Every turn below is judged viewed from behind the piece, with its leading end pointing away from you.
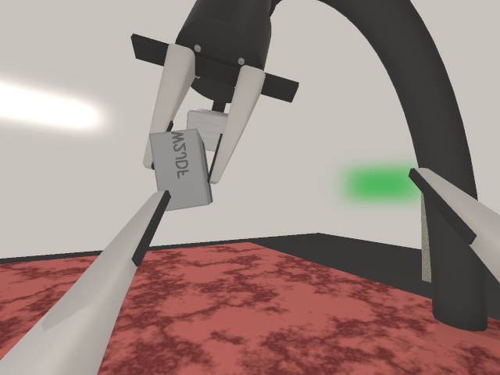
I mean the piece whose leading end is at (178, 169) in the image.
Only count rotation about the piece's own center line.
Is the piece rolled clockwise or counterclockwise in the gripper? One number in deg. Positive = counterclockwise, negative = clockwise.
-22
